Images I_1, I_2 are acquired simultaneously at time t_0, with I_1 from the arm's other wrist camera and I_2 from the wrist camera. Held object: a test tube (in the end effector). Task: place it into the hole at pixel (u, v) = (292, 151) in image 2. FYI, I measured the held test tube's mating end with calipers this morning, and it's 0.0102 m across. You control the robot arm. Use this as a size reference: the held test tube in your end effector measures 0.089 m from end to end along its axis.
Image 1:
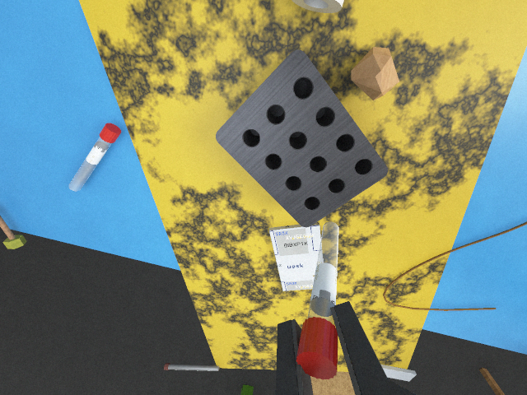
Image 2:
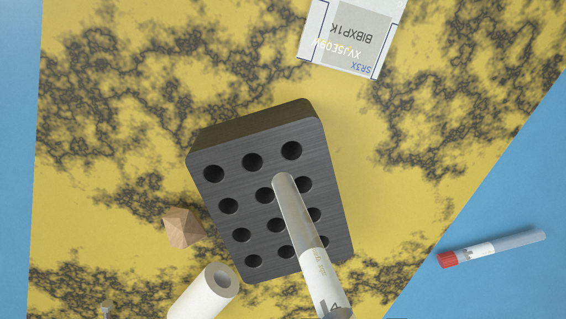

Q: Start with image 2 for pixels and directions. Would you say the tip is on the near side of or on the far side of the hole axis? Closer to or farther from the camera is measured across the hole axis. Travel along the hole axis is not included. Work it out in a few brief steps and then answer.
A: Image 2: tip at (281, 180), hole at (292, 151)
Image 1: tip at (330, 227), hole at (312, 203)
Let g be the gap along the axis, d the offset away from image 2's camera, and s the offset to the right in image 2
s ≈ -7.8 mm
In image 2 it looks 11.9 mm out along the axis: 0.42 g + 0.91 d + 0.05 s = 11.9
In image 1 it looks 18.4 mm out along the axis: 0.5 g - 0.82 d + 0.29 s = 18.4
Solving: g = 36.1 mm, d = -3.2 mm
Answer: Near side

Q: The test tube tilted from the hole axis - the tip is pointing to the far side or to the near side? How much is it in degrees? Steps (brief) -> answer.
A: If it were straight, the test tube would be seen about 30° from end-on
It's seen about 42° from end-on
Its rear end leans 42 - 30 = 12° to the far side, so its tip points to the near side
Answer: Near side, 12 degrees
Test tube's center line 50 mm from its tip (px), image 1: (325, 280)
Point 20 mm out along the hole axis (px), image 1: (315, 216)
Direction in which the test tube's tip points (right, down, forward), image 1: [0.31, -0.38, 0.87]
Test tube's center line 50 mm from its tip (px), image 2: (318, 272)
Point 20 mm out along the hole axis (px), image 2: (295, 167)
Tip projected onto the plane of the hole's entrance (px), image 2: (277, 148)
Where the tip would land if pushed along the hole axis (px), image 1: (322, 201)

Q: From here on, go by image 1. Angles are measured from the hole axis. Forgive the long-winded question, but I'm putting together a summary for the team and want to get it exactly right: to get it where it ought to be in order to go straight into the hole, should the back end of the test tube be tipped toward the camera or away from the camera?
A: Away

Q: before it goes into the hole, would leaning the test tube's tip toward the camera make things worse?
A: no

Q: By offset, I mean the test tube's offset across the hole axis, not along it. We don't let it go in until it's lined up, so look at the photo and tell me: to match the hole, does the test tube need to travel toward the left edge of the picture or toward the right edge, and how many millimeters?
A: Toward the left edge, 8.4 mm

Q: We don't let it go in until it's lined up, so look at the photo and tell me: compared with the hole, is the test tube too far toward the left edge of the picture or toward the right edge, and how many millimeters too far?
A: Toward the right edge, 8.4 mm
